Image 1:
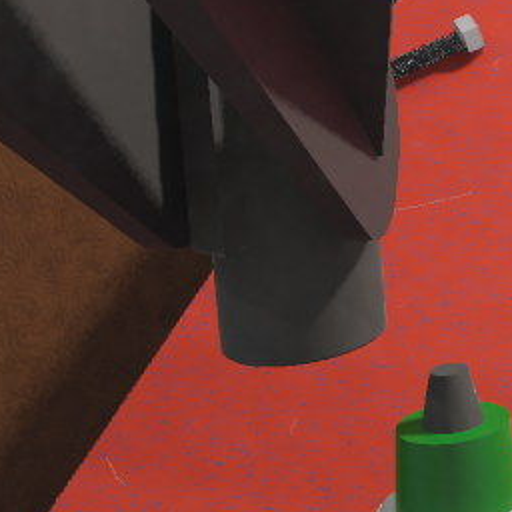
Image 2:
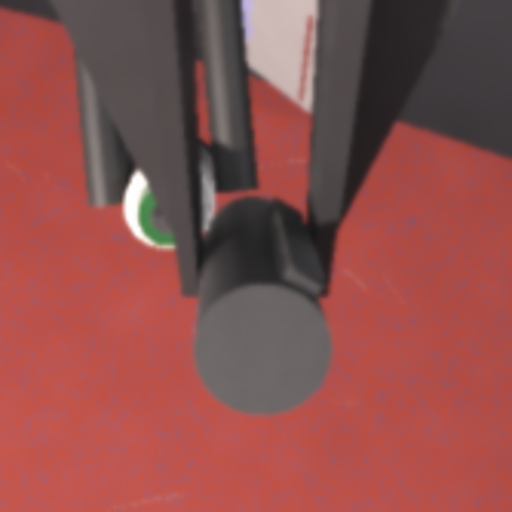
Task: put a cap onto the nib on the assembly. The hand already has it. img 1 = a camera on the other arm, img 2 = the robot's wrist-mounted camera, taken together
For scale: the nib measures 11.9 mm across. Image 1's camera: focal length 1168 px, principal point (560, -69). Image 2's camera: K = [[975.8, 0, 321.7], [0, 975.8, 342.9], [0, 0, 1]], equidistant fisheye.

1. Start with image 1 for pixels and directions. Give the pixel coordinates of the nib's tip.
(448, 369)
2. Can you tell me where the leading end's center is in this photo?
(305, 336)
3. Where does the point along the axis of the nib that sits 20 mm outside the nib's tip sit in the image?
(430, 154)
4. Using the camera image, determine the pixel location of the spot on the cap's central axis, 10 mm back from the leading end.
(296, 233)
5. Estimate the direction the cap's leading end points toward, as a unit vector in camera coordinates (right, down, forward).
[0.09, 1.00, 0.01]
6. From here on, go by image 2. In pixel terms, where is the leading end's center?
(252, 242)
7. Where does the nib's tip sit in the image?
(166, 224)
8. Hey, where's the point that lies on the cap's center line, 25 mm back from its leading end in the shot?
(256, 283)
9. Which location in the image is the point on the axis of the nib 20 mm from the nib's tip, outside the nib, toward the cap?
(158, 261)
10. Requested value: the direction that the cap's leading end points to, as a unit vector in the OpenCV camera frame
[-0.09, -0.33, 0.94]
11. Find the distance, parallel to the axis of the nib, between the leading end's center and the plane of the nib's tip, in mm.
3.2 mm
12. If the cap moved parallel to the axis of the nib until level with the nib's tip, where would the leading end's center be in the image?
(251, 237)
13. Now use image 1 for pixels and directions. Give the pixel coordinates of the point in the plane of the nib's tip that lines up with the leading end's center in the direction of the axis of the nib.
(307, 369)
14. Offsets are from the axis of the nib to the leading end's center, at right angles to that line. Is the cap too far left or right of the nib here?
left
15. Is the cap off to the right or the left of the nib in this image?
The left
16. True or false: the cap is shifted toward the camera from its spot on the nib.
False
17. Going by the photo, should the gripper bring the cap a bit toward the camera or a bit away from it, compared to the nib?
A bit toward the camera, 6.2 mm.
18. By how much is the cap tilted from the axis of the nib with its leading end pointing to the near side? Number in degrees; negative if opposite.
-3
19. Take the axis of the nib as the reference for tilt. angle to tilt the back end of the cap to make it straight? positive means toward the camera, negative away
-3°
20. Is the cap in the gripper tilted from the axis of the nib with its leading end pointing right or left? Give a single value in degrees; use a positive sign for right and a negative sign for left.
1
